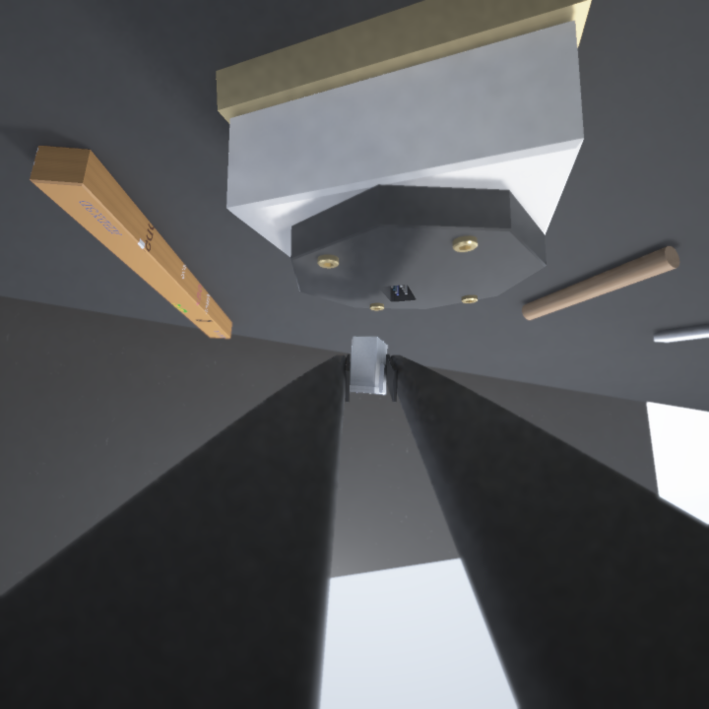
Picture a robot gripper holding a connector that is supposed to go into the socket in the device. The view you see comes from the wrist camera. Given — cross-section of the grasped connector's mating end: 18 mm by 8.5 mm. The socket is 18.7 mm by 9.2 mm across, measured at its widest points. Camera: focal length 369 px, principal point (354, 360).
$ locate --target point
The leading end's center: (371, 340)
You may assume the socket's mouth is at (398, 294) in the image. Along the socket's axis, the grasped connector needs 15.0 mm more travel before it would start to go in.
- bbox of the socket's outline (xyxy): [377, 284, 416, 302]
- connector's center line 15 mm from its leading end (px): (367, 384)
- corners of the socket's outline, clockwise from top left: (377, 287), (407, 284), (416, 300), (391, 302)
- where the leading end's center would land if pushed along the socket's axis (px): (370, 297)

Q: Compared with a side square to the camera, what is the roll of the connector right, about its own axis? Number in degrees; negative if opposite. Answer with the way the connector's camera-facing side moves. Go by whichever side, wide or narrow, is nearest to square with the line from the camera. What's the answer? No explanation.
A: -13.0

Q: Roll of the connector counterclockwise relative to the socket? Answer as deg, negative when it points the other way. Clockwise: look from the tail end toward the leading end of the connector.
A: -3.5

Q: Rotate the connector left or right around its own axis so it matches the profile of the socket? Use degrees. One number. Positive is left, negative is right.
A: +3.5

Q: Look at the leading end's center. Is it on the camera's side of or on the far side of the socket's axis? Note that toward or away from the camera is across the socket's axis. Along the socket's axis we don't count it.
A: far side

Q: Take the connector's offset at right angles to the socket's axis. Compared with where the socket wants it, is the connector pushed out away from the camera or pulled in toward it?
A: Pushed out

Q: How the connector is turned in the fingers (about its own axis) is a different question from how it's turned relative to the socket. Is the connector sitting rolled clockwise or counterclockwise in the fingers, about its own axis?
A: counterclockwise
